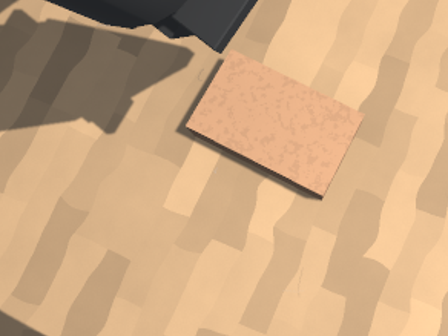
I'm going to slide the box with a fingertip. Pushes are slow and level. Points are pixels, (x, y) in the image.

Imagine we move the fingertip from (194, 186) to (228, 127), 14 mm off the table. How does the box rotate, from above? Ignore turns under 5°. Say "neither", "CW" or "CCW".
CW

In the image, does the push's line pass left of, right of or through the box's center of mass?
Left of it

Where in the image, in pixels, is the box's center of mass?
(276, 125)

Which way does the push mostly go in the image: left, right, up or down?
up
